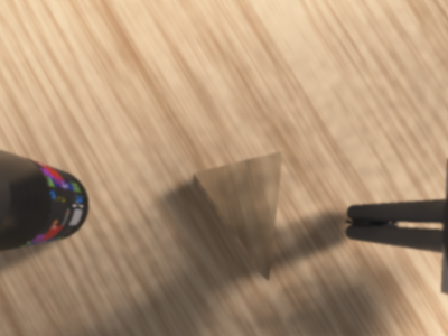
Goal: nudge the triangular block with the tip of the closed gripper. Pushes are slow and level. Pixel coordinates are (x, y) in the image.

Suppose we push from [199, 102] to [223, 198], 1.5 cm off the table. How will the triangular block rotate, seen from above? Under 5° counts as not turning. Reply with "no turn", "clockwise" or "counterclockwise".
counterclockwise

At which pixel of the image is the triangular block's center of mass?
[244, 202]

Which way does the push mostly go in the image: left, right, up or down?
down
